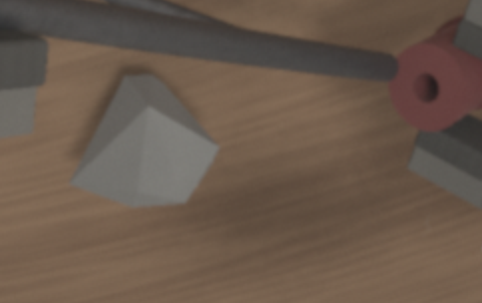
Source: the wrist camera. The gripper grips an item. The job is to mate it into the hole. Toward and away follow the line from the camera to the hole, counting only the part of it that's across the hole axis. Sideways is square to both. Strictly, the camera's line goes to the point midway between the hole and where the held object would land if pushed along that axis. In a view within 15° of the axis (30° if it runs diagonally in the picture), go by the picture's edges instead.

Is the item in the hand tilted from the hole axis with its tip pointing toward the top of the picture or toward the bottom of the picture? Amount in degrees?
Down, 15 degrees

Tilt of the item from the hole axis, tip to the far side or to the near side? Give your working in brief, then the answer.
Tip at (386,67)
50 mm back along its center line: (262,49)
If it were straight, that would be at (251,130)
The difference has a component of 34.4 px to the near side
At about 3.96 px/mm, that's 34.4 / 3.96 = 8.7 mm
Its back end leans asin(8.7 / 50) = 10° that way, so its tip points to the far side
=> Far side

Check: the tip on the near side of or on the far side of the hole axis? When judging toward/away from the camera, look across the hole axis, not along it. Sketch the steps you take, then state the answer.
Tip at (386,67), hole at (426,88)
Gap along the axis ≈ 1.2 mm
Pushed straight in, it lands at (388,66)
Its miss has a component of 24.5 px to the far side
Scale that way ≈ 3.65 px/mm
Offset = 24.5 / 3.65 = 6.7 mm
=> Far side
